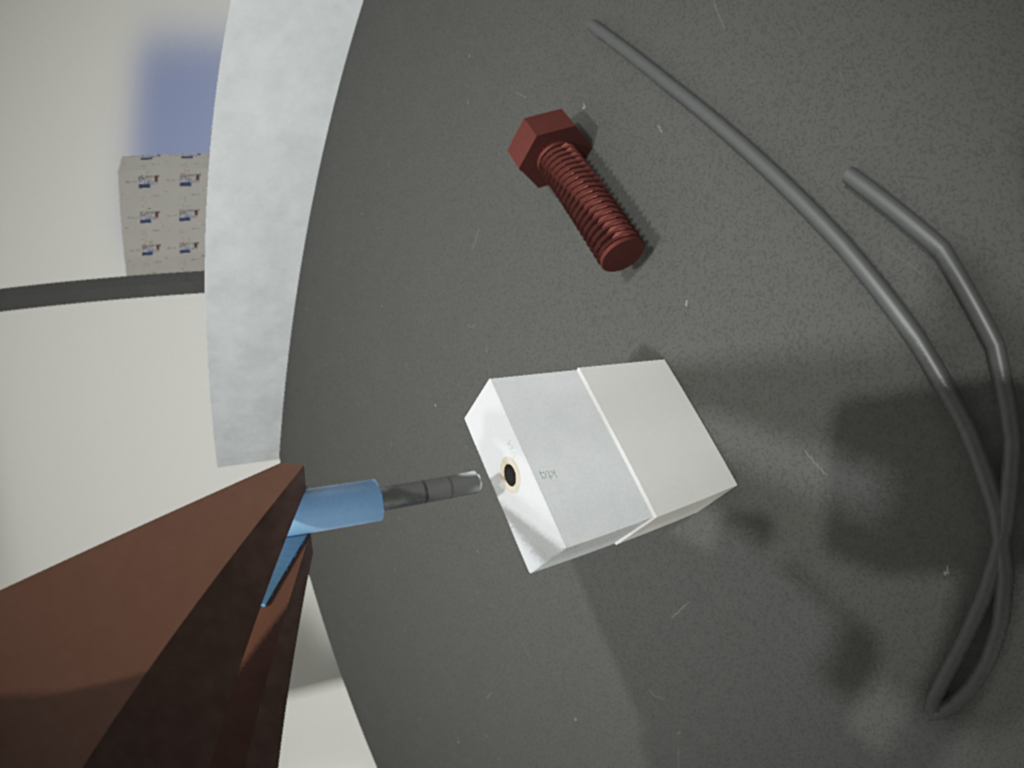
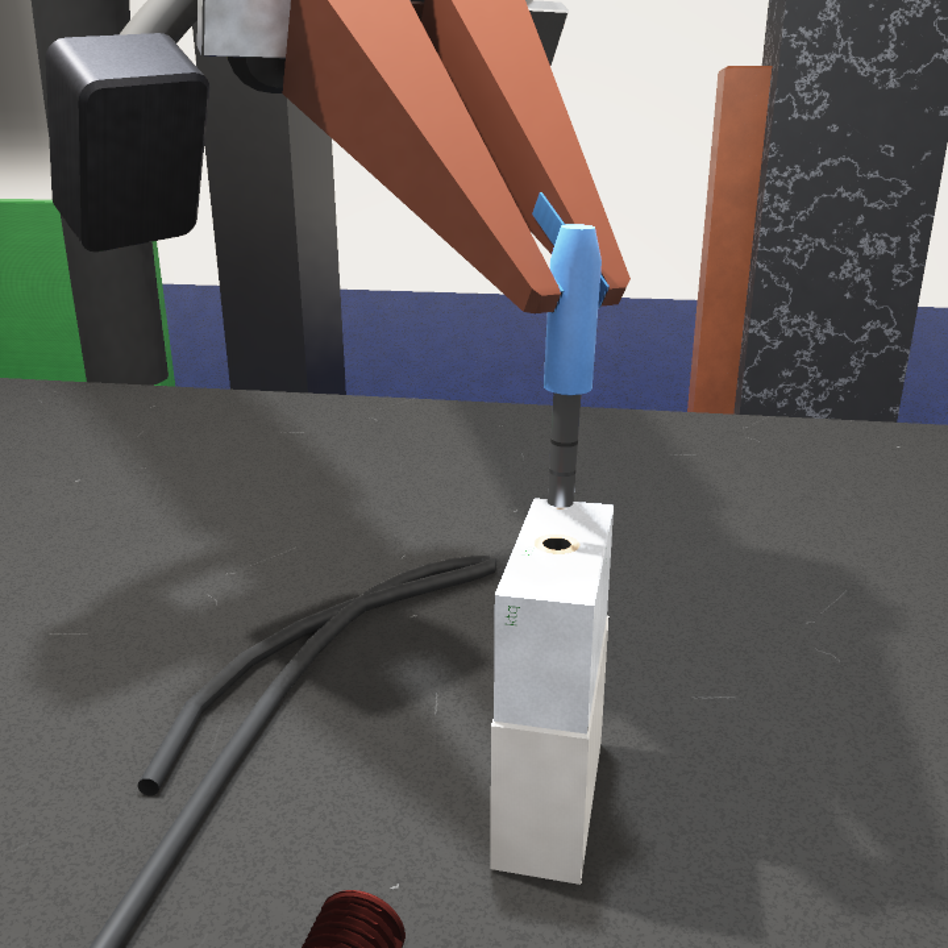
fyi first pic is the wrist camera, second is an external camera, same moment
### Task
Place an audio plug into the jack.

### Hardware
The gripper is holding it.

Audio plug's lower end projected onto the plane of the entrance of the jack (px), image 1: [509, 475]
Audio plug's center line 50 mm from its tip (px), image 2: [573, 299]
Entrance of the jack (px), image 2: [556, 543]
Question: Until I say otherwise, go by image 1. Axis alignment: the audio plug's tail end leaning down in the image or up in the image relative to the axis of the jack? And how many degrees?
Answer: Up, 1 degree
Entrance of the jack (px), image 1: [510, 475]
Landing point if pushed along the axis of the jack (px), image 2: [558, 544]
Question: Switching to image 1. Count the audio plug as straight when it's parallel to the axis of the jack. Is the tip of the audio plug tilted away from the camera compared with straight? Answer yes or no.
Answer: no
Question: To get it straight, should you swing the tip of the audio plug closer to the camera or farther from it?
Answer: farther
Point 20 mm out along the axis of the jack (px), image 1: [449, 487]
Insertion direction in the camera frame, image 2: [0.00, 0.93, 0.37]
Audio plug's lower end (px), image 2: [560, 505]
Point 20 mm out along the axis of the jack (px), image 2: [559, 468]
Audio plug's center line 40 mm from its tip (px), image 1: [340, 505]
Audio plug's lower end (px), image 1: [478, 481]
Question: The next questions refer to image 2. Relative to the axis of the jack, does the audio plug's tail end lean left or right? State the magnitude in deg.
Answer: Right, 1 degree
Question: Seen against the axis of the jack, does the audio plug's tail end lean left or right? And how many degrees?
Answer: Right, 1 degree
